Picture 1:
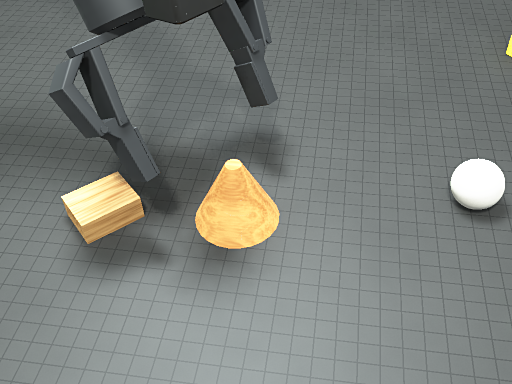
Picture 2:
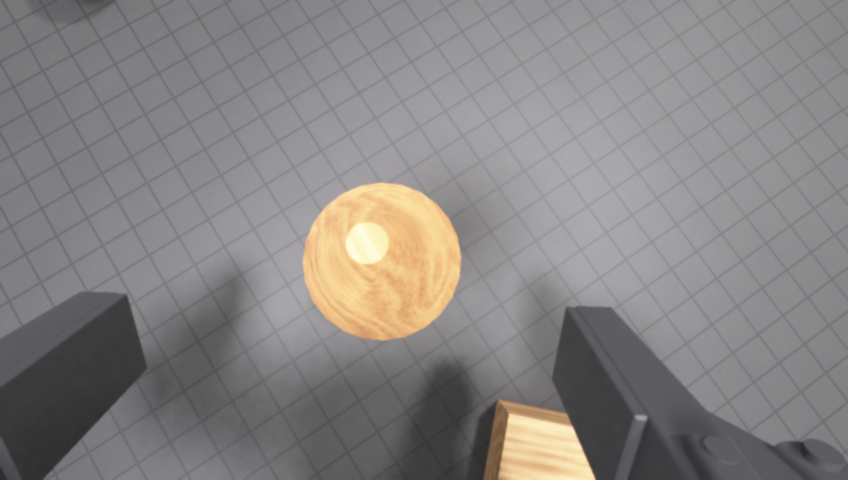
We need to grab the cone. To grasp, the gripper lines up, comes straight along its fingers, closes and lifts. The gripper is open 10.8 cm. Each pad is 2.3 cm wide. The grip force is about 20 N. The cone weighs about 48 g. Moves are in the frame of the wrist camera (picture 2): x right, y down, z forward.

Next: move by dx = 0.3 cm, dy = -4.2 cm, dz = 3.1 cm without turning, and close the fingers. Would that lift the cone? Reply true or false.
false

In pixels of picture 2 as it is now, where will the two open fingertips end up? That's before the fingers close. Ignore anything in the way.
(215, 184) and (537, 195)

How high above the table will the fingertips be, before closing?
4.0 cm
